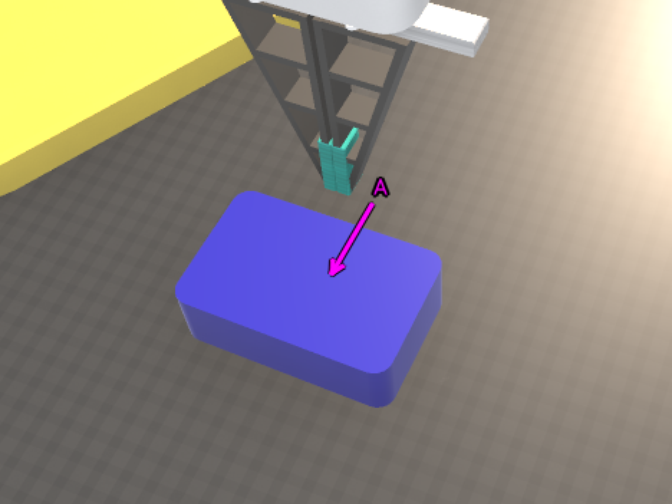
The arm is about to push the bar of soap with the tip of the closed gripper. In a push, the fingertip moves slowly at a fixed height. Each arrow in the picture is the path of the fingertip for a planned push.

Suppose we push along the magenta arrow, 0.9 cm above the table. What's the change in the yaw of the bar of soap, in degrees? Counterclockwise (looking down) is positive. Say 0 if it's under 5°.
0
